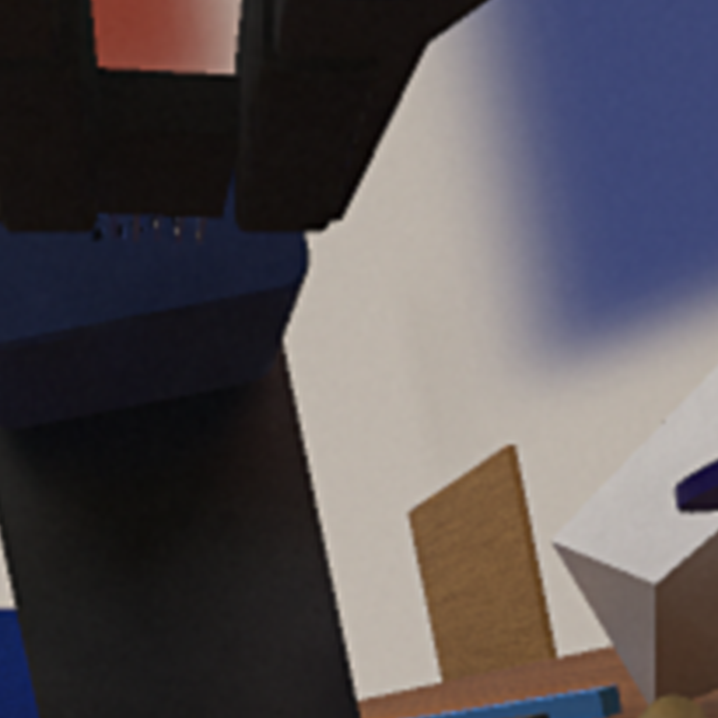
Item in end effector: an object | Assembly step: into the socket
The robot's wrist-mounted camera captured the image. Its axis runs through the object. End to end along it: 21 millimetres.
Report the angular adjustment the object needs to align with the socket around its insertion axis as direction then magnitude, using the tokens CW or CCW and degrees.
CCW 12.0
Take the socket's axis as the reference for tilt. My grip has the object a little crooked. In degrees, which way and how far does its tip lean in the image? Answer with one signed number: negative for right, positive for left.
2.0°
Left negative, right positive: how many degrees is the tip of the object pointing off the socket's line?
-2.0°
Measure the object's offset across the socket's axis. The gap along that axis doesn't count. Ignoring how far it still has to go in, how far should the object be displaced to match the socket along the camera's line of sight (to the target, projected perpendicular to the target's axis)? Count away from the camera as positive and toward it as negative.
+4.1 mm
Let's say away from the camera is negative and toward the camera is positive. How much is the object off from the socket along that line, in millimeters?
+4.1 mm
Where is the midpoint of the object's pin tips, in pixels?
(156, 228)
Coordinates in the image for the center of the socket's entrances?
(135, 216)
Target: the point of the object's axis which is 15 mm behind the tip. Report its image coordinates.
(165, 141)
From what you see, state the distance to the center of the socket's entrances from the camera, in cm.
12.3 cm
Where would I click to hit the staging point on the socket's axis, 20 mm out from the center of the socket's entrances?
(135, 93)
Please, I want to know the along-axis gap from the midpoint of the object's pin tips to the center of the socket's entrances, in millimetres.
4.7
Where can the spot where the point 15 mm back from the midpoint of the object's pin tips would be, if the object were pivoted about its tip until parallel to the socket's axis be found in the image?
(160, 138)
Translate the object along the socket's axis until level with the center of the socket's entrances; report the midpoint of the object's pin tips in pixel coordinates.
(155, 250)
